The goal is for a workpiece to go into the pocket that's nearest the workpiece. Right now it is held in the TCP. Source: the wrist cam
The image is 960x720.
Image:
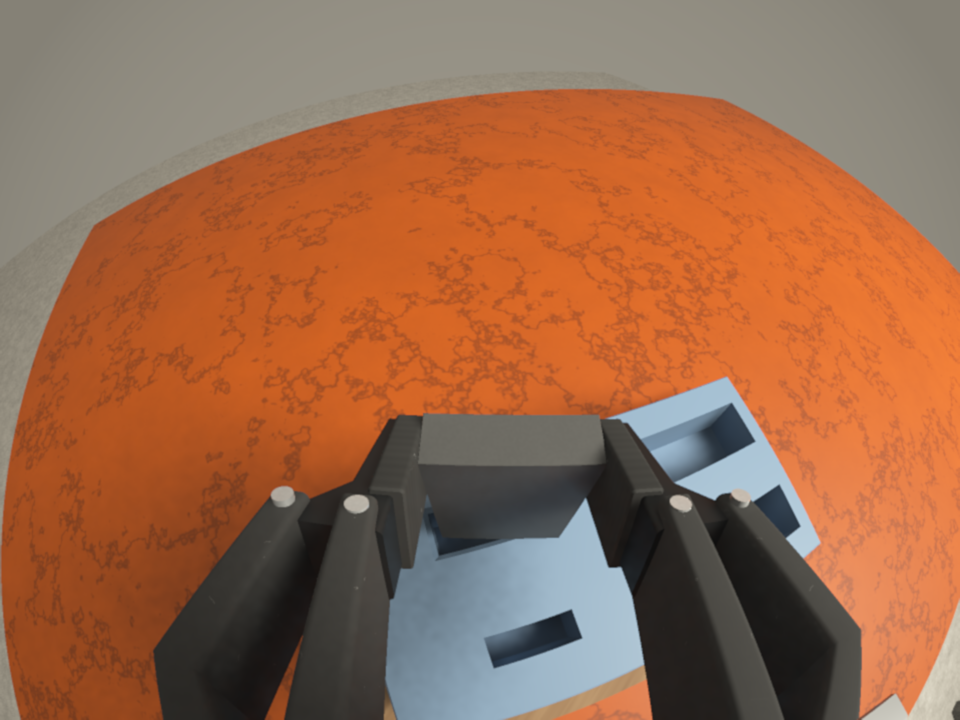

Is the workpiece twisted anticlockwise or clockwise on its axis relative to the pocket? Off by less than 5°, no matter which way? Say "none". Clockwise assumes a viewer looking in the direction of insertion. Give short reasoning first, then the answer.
Across its tip, its midline runs from (443,520) to (557,520)
Matched to the pocket, that would run from (445,536) to (554,505)
So it's rolled about 18° clockwise
So: Clockwise

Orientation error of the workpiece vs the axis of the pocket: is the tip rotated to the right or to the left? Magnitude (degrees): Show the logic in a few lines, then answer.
Tip at (500,521)
50 mm back along its center line: (508,469)
If it were straight, that would be at (511,476)
The difference has a component of 2.1 px to the left
At about 3.63 px/mm, that's 2.1 / 3.63 = 0.6 mm
Its top leans asin(0.6 / 50) = 1° that way, so its tip points to the right
So: Right, 1°

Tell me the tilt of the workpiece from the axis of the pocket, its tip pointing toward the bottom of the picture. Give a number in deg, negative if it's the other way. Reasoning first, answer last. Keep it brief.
Tip at (500,521)
50 mm back along its center line: (508,469)
If it were straight, that would be at (511,476)
The difference has a component of 7.4 px toward the top of the picture
At about 3.35 px/mm, that's 7.4 / 3.35 = 2.2 mm
Its top leans asin(2.2 / 50) = 3° that way, so its tip points toward the bottom of the picture
So: 3

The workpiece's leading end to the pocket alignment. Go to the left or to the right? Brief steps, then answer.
Tip at (500,521), pocket at (492,517)
Gap along the axis ≈ 0.7 mm
Pushed straight in, it lands at (500,522)
Its miss has a component of 8.1 px to the right
Scale that way ≈ 2.57 px/mm
Offset = 8.1 / 2.57 = 3.2 mm
So: Left

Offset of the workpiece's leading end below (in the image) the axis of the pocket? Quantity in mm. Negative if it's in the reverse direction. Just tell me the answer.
1.8
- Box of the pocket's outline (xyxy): [427, 480, 557, 555]
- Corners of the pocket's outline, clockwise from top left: (427,512), (542,480), (557,520), (438,555)
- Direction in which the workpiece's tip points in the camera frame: [0.00, 0.65, 0.76]
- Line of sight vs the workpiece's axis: 17°
